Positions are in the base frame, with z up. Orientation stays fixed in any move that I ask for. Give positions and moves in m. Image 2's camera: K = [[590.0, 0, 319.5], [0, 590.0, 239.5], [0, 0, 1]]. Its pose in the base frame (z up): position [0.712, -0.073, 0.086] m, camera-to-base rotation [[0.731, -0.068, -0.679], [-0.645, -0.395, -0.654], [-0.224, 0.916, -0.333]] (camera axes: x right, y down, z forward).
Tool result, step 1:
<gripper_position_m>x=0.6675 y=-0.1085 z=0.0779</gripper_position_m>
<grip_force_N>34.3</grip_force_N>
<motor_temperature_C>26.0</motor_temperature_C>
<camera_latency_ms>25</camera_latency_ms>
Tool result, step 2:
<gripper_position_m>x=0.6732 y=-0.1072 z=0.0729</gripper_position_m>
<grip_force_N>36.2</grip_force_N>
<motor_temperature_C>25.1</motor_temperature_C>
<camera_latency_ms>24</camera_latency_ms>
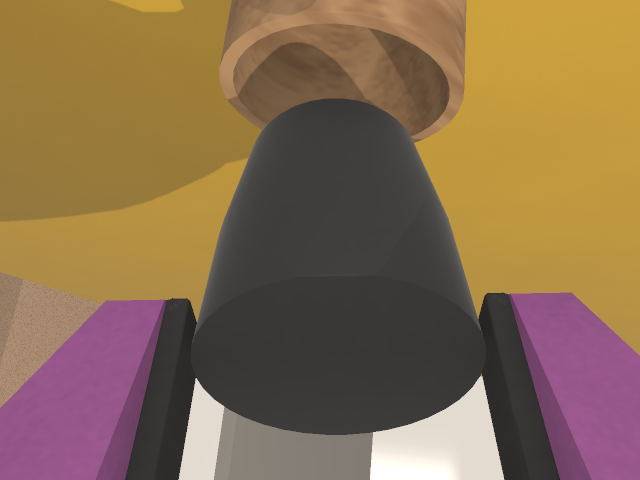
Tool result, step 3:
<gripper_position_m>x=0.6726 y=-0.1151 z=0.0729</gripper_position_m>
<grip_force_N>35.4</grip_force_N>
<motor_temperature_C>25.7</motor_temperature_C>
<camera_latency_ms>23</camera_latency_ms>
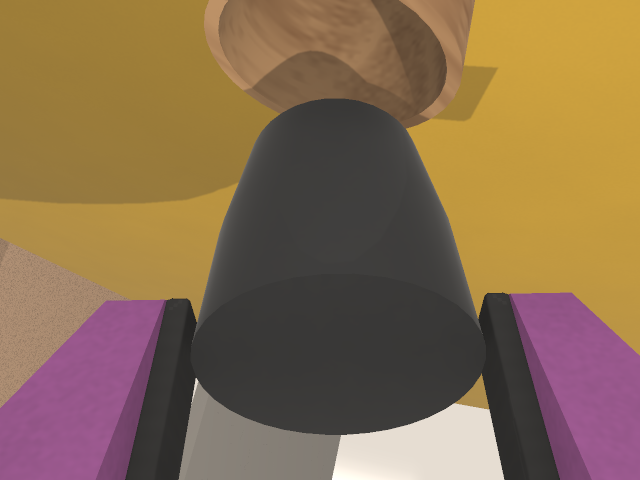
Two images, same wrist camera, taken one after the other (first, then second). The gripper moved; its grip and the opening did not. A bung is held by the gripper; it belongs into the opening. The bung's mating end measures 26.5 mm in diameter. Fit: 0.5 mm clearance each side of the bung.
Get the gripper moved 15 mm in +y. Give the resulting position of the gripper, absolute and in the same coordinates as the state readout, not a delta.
x=0.6726 y=-0.1001 z=0.0729
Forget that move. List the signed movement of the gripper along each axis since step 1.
x=0.0051 y=-0.0066 z=-0.0050
